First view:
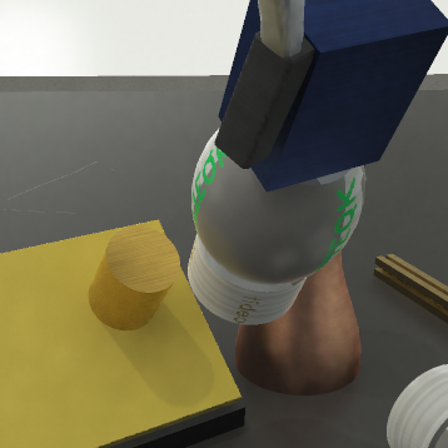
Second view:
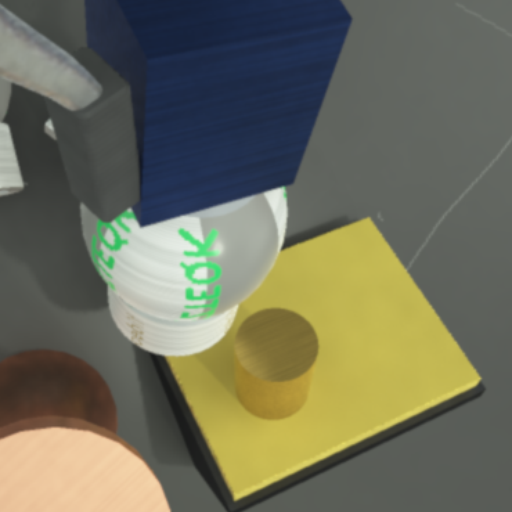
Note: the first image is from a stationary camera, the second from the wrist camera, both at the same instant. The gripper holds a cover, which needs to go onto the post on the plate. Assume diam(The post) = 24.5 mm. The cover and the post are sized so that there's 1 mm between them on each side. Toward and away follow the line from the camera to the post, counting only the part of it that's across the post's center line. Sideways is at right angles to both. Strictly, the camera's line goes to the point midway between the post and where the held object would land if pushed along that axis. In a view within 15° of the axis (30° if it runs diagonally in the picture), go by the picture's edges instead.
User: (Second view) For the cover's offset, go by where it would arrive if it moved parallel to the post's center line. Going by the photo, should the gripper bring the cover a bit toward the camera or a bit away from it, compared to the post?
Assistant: A bit toward the camera, 9 mm.
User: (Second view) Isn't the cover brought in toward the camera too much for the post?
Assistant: No
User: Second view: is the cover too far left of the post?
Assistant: yes
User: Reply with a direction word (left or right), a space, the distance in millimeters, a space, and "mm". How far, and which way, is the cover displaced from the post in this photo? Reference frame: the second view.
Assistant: left 29 mm
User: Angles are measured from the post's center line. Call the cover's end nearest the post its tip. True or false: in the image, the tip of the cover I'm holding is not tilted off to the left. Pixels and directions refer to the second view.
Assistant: False
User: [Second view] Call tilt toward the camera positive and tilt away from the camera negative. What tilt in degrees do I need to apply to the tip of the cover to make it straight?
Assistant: +4.3°
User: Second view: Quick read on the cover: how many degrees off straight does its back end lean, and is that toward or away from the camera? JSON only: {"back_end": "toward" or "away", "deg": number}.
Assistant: {"back_end": "toward", "deg": 4.3}
